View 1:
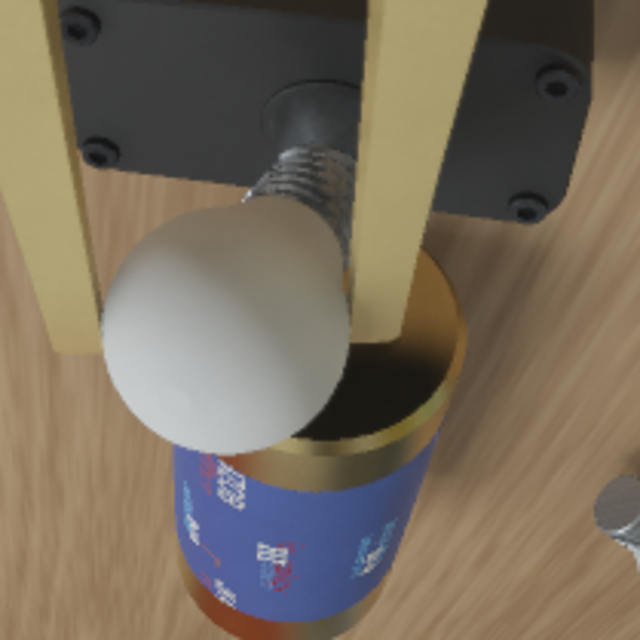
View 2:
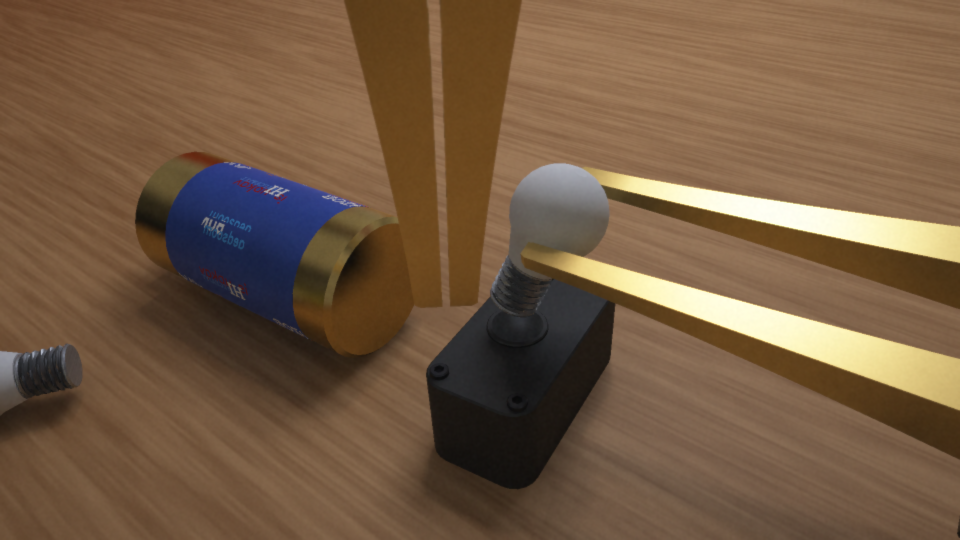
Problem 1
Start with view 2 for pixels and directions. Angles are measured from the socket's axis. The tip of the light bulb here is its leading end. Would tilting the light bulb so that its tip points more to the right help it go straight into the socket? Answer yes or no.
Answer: yes
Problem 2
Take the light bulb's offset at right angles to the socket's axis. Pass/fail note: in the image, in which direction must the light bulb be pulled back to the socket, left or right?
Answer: Right
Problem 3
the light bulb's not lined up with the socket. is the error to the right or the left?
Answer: to the left
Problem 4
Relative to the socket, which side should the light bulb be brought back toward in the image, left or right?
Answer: Right
